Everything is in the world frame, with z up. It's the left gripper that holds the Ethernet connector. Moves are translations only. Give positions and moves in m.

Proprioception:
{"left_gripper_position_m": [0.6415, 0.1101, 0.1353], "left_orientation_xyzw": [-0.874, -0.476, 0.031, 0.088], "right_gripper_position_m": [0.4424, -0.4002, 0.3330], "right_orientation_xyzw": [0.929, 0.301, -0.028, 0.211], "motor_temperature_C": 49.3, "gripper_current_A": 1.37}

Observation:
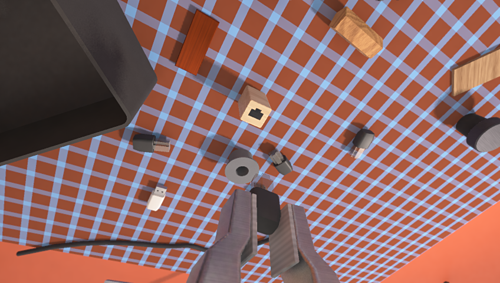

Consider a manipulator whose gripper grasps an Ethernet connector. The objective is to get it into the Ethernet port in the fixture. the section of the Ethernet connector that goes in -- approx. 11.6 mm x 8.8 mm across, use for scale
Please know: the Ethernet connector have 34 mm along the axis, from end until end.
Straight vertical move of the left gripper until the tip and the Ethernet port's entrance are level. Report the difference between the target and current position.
[0.0000, 0.0000, -0.0766]
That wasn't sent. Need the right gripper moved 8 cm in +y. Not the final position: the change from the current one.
[0.0000, 0.0800, 0.0000]
